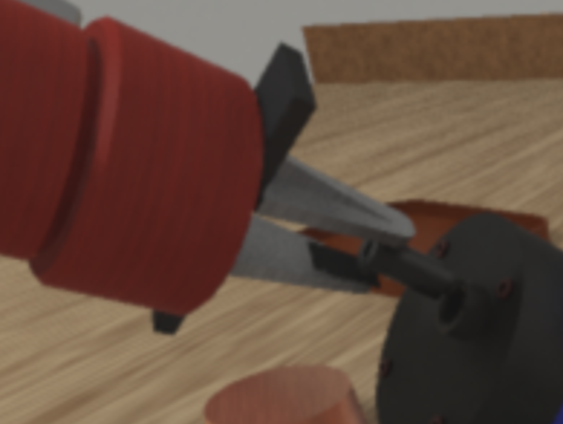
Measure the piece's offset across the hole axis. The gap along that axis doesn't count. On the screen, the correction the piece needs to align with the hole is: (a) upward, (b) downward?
(b) downward

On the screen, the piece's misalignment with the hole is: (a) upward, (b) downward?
(a) upward

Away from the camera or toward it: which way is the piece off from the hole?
away

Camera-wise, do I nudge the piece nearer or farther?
nearer

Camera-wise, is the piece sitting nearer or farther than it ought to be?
farther
